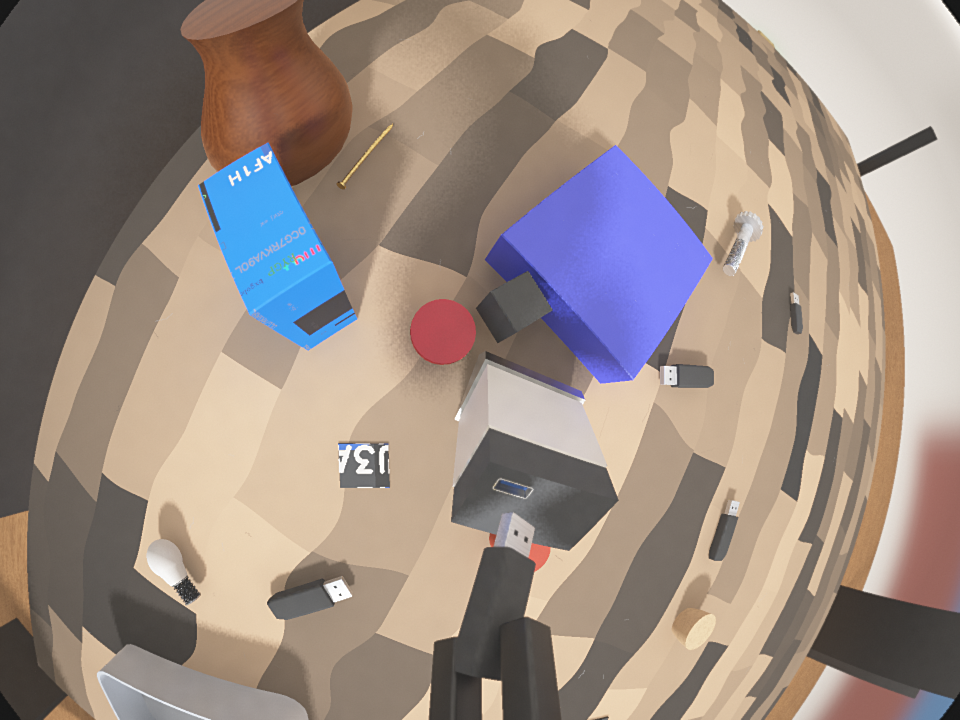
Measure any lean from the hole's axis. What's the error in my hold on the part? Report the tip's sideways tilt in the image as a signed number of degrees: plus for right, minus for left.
16°
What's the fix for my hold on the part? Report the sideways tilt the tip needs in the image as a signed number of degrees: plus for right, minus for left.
-16°
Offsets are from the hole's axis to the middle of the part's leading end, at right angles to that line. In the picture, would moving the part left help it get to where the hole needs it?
Yes
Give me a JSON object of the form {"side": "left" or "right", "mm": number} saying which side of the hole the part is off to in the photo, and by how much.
{"side": "right", "mm": 1.0}
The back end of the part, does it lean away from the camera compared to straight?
Yes
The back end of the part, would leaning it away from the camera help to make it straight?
No
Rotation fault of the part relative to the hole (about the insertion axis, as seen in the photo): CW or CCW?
CW
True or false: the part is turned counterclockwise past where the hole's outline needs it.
False
